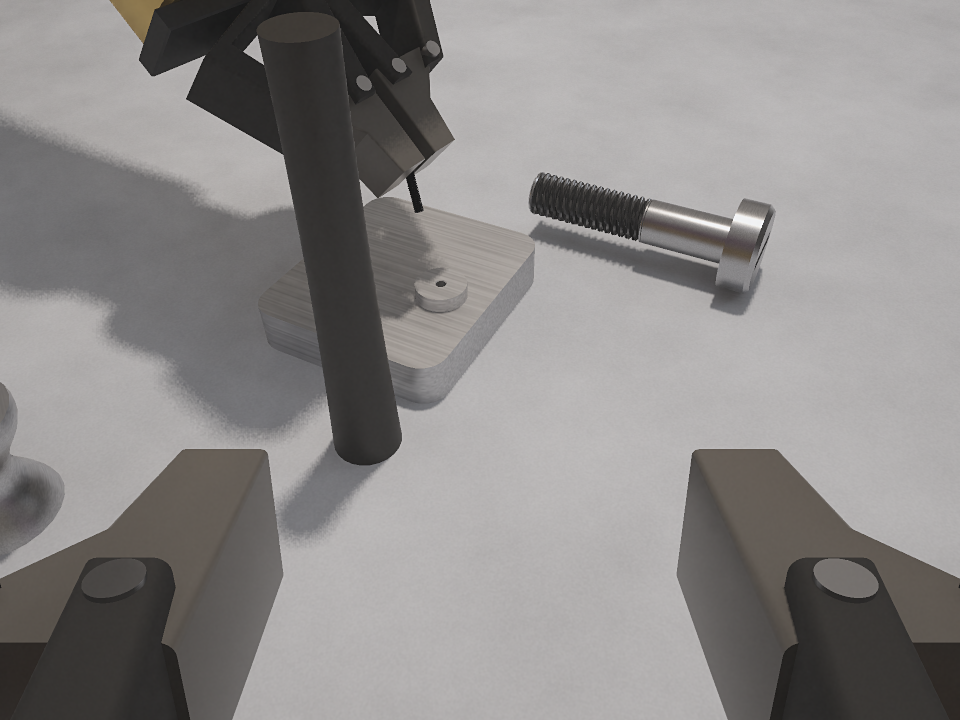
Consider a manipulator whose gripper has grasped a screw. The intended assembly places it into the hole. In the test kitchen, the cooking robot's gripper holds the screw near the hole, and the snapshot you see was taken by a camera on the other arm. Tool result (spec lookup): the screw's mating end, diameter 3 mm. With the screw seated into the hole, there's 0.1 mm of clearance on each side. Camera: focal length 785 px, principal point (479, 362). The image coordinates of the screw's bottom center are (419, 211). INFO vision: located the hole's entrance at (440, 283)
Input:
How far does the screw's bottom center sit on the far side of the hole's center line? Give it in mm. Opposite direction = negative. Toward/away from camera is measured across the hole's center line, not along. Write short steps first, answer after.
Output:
Bottom at (419, 211), hole at (440, 283)
Gap along the axis ≈ 22.2 mm
Pushed straight in, it lands at (423, 271)
Its miss has a component of 12.9 px further from the camera
Scale that way ≈ 1.93 px/mm
Offset = 12.9 / 1.93 = 6.7 mm
Answer: 6.7
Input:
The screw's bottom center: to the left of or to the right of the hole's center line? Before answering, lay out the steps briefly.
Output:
Bottom at (419, 211), hole at (440, 283)
Gap along the axis ≈ 22.2 mm
Pushed straight in, it lands at (423, 271)
Its miss has a component of 16.0 px to the left
Scale that way ≈ 3.19 px/mm
Offset = 16.0 / 3.19 = 5.0 mm
Answer: left
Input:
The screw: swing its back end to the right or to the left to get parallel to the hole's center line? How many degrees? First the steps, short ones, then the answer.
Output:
Bottom at (419, 211)
10 mm back along its center line: (410, 178)
If it were straight, that would be at (416, 181)
The difference has a component of 6.2 px to the left
At about 3.45 px/mm, that's 6.2 / 3.45 = 1.8 mm
Its back end leans asin(1.8 / 10) = 10° that way, so its bottom points to the right
Answer: 10 deg right
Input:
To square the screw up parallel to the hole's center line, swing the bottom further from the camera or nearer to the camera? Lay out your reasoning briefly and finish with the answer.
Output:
If it were straight, the screw would be seen about 58° from end-on
It's seen about 76° from end-on
Its back end leans 76 - 58 = 18° further from the camera, so its bottom points nearer to the camera
Answer: further
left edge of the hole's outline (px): (435, 283)
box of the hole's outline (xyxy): [435, 280, 445, 286]
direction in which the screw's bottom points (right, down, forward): [0.22, 0.88, 0.43]
